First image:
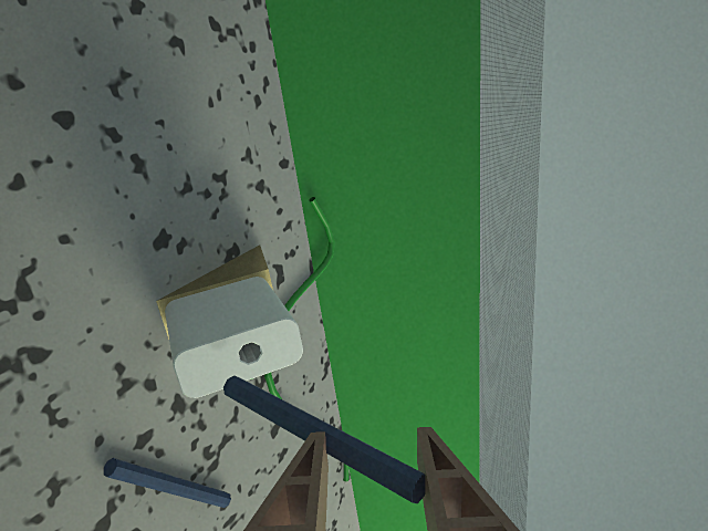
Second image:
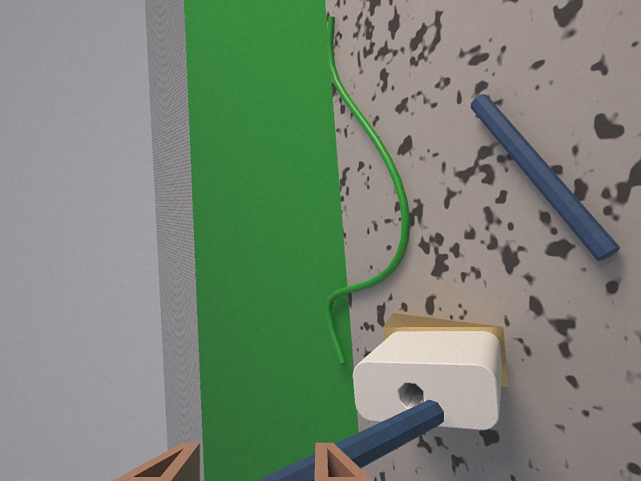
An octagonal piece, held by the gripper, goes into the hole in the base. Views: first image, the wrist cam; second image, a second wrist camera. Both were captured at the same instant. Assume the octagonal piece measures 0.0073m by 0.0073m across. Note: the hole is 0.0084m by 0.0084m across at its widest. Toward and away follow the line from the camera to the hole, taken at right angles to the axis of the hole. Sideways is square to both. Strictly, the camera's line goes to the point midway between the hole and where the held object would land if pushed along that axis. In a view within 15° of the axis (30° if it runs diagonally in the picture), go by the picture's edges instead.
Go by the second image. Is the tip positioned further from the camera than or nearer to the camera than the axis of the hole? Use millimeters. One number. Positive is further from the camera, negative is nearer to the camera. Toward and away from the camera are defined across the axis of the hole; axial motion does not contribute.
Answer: -6.0
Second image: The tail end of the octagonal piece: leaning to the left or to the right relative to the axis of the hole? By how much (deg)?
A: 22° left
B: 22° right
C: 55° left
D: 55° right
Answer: A
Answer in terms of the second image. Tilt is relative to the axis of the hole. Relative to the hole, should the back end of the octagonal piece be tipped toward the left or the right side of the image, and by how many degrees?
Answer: Toward the right side, 22 degrees
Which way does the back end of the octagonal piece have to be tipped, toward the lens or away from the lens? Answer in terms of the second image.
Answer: Toward the lens
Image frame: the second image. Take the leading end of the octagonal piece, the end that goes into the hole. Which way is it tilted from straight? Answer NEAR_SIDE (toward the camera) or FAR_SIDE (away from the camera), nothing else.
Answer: NEAR_SIDE
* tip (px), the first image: [232, 385]
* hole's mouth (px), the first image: [250, 353]
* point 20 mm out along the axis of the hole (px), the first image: [262, 379]
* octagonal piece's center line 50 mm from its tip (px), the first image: [334, 441]
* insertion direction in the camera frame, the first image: [-0.39, -0.30, 0.87]
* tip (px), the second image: [433, 412]
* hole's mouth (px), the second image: [411, 395]
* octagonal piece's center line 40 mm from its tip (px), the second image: [337, 461]
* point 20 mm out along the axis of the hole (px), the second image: [397, 418]
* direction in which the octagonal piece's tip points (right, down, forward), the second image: [0.75, -0.04, 0.66]
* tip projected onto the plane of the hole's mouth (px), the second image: [441, 394]
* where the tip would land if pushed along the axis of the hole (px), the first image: [224, 364]
